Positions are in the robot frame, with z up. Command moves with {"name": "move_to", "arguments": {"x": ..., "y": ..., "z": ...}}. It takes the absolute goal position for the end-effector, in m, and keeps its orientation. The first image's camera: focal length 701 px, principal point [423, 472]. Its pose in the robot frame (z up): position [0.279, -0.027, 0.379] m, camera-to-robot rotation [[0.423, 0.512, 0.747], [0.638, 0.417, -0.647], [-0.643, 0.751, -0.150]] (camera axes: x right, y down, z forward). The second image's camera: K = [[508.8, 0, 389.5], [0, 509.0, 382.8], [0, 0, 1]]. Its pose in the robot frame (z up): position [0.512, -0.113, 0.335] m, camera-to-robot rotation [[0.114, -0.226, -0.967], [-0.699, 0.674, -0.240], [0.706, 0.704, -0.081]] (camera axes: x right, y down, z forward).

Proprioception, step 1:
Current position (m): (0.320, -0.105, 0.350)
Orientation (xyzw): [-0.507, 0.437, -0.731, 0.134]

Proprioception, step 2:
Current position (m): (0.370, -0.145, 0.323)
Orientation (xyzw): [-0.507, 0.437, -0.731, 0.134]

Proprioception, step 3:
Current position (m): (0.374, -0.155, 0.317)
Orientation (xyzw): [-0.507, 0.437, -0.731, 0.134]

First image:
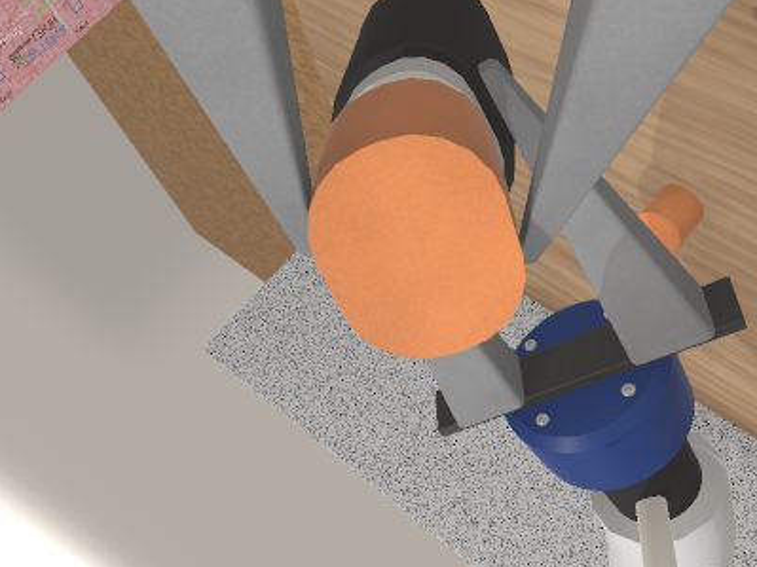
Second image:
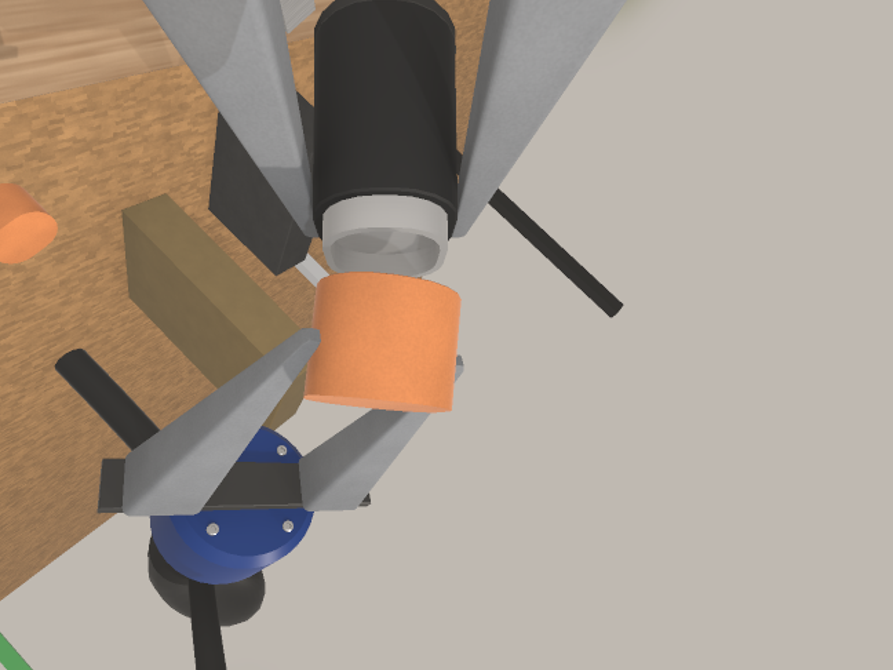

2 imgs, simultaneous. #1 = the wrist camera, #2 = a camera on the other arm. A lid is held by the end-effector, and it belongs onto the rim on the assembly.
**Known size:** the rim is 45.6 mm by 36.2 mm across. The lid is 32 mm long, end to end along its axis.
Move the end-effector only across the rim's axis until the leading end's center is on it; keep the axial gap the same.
{"name": "move_to", "arguments": {"x": 0.374, "y": -0.155, "z": 0.317}}

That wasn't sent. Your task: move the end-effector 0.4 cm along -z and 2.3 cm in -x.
{"name": "move_to", "arguments": {"x": 0.351, "y": -0.155, "z": 0.313}}
